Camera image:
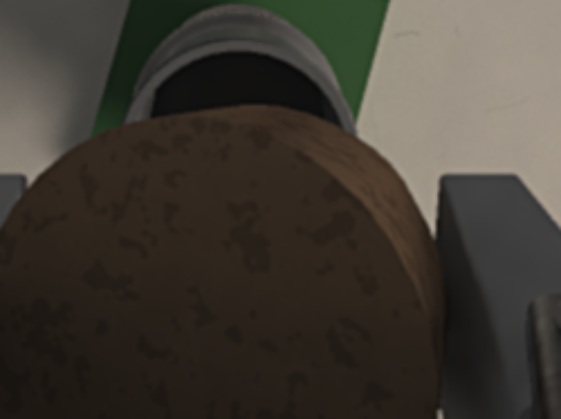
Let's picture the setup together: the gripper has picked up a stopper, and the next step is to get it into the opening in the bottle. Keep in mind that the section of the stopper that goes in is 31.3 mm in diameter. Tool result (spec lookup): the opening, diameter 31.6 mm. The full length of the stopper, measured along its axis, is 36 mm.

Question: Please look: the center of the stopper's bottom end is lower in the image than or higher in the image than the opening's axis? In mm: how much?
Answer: lower, 1.1 mm
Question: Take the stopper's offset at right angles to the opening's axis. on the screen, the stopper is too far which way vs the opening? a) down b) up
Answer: a
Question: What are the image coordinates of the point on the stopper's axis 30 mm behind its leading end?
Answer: (213, 339)
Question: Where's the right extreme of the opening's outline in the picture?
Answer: (348, 161)
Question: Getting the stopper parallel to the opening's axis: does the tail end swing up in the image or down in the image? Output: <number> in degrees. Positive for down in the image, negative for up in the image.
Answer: +1.4
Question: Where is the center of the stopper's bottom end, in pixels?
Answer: (306, 242)
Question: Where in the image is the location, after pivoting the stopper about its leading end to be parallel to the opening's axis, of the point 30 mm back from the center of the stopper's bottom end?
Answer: (339, 356)
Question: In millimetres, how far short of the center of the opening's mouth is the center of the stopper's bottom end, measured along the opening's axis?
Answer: Unclear from nearly end-on: probably 35 to 50 mm. A look from the side would help.
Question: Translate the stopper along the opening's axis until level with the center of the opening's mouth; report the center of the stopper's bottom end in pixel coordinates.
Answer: (286, 169)
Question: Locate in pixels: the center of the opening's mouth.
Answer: (238, 161)
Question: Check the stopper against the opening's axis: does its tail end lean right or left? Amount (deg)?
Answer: left, 17.4 degrees
